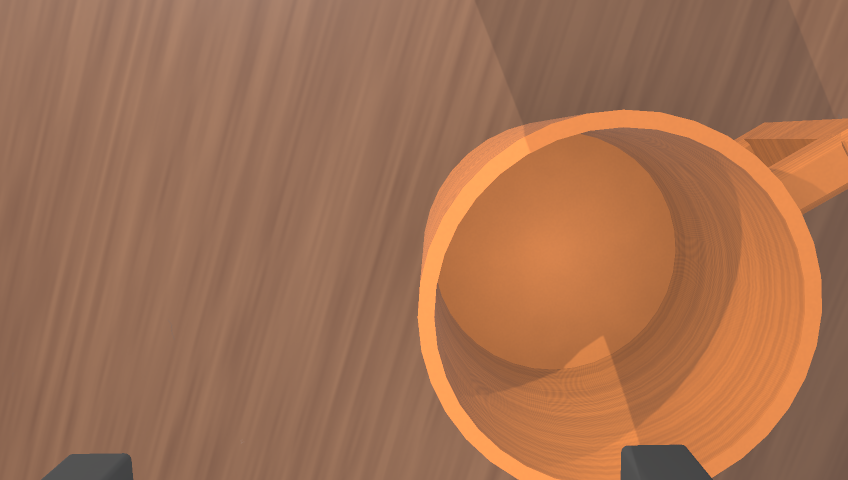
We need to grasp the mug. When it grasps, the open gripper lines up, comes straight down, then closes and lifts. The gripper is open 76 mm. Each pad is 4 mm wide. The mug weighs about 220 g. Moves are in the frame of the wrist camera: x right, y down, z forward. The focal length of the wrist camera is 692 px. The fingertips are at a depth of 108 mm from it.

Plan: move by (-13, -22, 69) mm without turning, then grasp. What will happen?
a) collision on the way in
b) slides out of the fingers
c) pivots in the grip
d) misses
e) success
e

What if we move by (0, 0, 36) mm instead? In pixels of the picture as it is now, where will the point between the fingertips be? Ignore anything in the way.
(387, 412)
